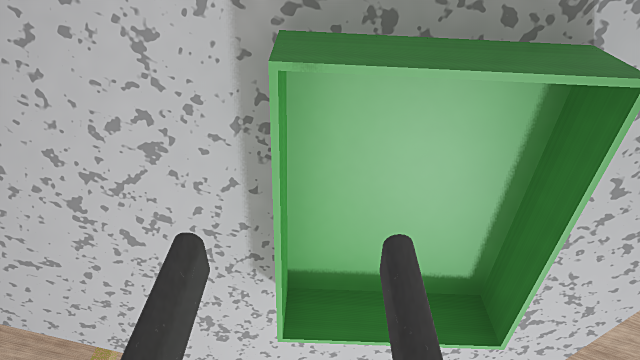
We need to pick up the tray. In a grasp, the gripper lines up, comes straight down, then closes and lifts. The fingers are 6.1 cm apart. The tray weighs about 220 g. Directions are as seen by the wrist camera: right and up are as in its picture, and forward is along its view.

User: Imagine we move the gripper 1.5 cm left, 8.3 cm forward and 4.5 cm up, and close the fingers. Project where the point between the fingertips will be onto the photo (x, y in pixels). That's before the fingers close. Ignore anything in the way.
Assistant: (276, 146)

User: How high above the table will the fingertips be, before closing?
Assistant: 2.5 cm

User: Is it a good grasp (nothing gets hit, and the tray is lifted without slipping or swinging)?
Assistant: Yes

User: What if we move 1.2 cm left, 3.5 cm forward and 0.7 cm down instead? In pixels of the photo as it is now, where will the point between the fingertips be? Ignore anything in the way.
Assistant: (271, 253)

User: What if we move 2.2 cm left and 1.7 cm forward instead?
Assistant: (240, 245)

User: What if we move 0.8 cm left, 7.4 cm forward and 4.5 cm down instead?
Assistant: (288, 309)

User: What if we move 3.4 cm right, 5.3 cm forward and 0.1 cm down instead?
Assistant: (370, 235)

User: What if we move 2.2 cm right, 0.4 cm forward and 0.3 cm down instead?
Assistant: (355, 258)

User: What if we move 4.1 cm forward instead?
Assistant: (300, 236)

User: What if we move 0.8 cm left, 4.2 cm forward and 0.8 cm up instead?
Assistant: (283, 219)

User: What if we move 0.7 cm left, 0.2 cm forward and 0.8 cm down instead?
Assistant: (275, 274)
